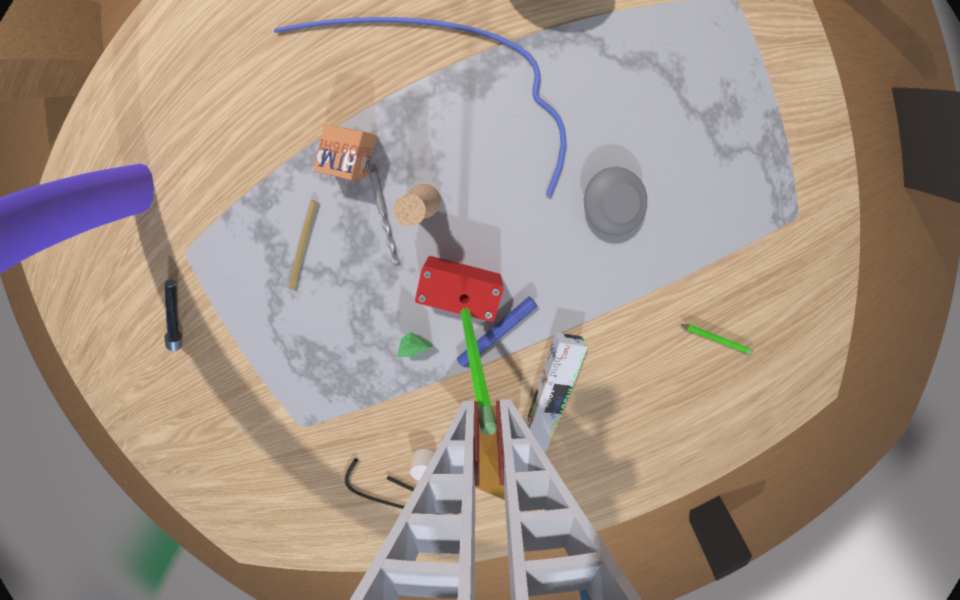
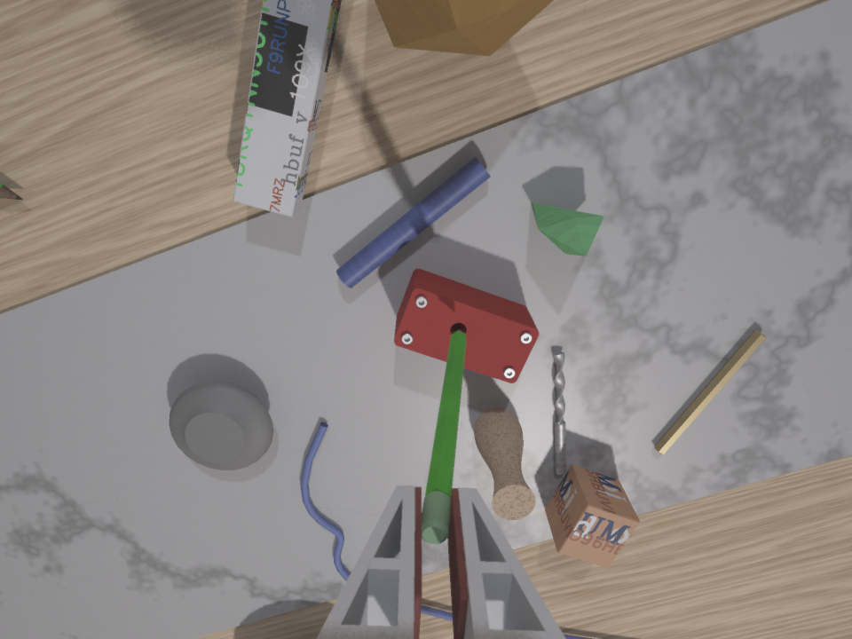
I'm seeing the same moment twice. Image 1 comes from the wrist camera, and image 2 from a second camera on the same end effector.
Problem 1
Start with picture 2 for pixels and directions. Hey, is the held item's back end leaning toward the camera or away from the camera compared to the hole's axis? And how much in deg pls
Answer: Toward, 2°
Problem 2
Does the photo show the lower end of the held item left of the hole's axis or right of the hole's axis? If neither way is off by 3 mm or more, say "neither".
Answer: neither
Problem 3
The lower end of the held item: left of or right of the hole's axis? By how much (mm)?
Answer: Right, 1 mm
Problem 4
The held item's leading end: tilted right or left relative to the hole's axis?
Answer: Right
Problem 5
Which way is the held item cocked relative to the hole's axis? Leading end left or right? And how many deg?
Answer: Right, 6°
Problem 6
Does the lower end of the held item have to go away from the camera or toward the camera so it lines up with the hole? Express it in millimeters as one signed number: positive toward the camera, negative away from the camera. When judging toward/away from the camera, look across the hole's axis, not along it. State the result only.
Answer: -4
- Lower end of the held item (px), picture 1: [464, 307]
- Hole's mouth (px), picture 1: [464, 298]
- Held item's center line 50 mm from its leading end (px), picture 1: [470, 340]
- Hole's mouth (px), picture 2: [458, 330]
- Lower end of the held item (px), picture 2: [459, 330]
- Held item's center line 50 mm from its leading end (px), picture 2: [453, 381]
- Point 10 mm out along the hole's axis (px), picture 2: [459, 339]
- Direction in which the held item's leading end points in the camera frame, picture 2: [0.11, -0.36, 0.92]
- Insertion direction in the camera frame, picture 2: [0.00, -0.38, 0.93]
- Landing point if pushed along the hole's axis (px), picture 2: [458, 323]
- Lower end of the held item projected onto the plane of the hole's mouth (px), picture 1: [464, 303]
